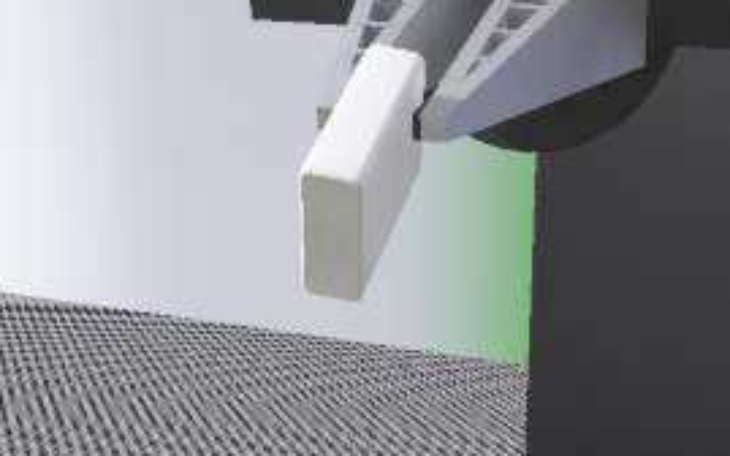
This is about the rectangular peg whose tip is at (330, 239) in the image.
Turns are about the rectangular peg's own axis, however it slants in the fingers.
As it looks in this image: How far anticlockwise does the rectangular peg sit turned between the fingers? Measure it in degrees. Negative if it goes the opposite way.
-8

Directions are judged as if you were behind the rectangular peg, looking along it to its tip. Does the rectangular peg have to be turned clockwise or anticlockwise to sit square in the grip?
Clockwise

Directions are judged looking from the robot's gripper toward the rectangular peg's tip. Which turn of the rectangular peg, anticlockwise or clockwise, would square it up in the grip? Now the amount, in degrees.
8° clockwise

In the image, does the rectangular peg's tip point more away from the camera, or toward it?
Toward

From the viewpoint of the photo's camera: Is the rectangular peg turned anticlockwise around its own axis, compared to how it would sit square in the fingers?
No
